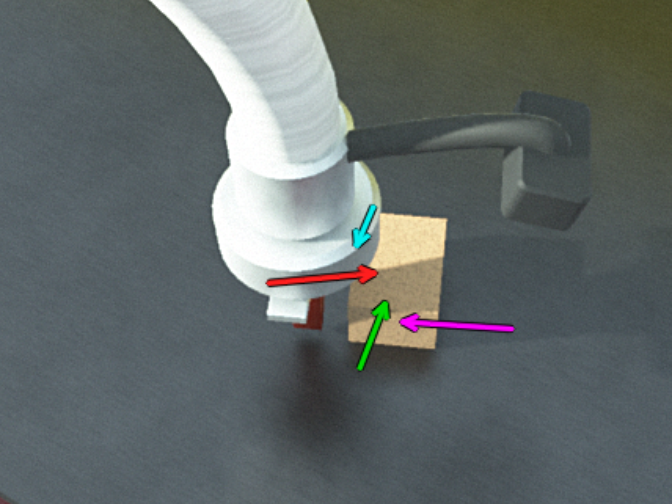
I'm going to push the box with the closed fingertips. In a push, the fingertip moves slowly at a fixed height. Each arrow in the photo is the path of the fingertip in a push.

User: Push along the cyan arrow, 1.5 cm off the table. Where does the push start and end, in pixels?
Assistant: From (373, 207) to (356, 245)

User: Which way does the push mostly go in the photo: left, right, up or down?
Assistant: down

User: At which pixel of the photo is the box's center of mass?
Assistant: (397, 280)

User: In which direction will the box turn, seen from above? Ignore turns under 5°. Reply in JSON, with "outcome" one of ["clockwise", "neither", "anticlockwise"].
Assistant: {"outcome": "anticlockwise"}
